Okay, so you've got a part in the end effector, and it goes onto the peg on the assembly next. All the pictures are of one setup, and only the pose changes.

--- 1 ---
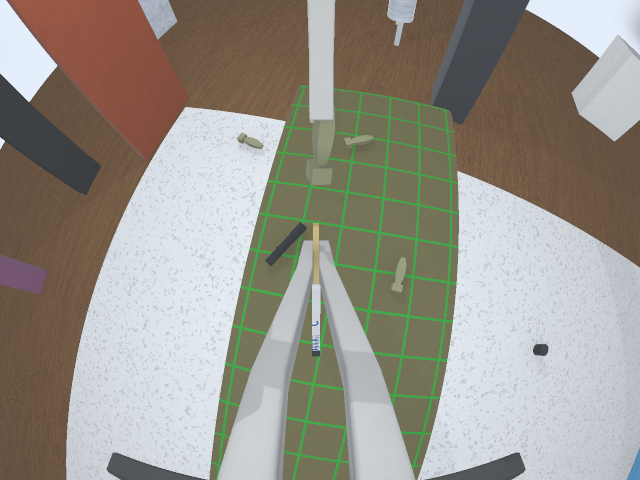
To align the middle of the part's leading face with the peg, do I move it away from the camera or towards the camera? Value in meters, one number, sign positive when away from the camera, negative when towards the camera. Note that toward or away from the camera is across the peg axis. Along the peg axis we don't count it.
+0.0008
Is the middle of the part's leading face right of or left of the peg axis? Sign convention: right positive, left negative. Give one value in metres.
+0.0009
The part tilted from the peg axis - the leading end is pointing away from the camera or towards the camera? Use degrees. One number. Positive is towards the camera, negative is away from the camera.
-15
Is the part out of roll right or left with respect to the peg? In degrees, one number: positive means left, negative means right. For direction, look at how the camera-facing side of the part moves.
-15
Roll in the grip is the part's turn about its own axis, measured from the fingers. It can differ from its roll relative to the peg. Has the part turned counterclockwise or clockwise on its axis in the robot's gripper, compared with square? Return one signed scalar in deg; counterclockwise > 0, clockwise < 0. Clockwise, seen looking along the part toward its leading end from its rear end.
+16
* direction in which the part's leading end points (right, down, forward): [-0.09, 0.77, 0.63]

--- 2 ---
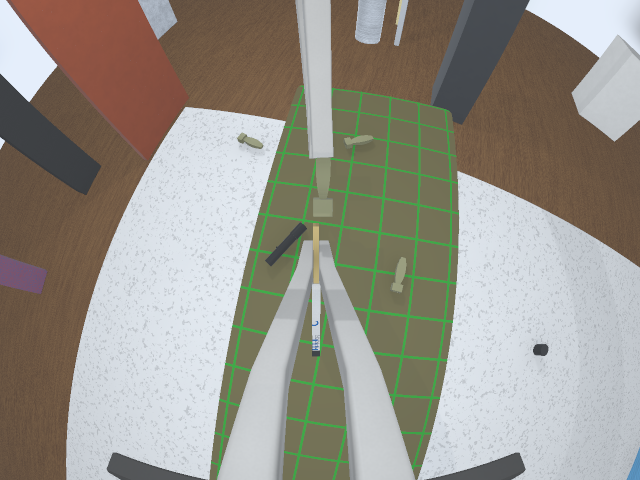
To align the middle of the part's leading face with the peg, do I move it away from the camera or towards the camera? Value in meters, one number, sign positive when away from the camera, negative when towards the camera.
+0.0001
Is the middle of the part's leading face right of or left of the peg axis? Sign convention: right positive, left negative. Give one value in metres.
+0.0032
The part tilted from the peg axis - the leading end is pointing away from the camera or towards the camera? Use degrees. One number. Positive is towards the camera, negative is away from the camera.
+9
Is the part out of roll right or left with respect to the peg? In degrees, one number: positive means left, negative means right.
+2
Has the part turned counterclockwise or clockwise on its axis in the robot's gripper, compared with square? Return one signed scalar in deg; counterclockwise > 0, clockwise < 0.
-8
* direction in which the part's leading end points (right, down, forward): [-0.01, 0.97, 0.24]

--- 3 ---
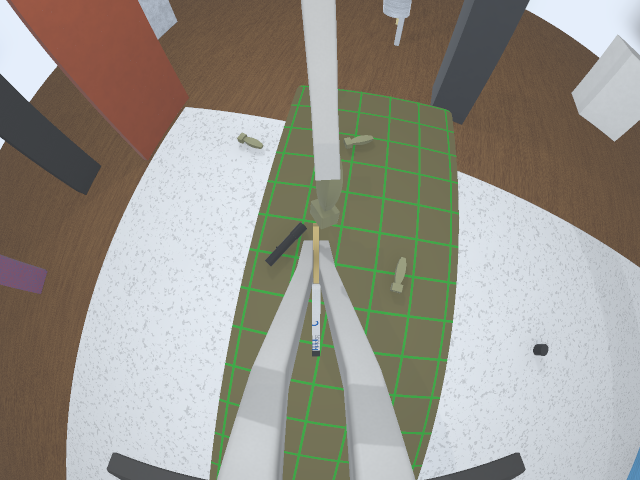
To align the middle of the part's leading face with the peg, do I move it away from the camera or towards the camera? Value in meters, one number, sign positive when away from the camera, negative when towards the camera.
+0.0009
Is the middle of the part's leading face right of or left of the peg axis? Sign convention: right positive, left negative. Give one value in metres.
+0.0036
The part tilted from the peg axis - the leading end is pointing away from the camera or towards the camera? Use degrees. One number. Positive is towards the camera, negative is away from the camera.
-32
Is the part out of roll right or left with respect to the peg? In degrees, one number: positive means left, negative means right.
-29
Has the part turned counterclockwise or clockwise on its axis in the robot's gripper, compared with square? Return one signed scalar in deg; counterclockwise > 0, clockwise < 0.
+31
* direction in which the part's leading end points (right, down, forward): [-0.08, 0.56, 0.83]
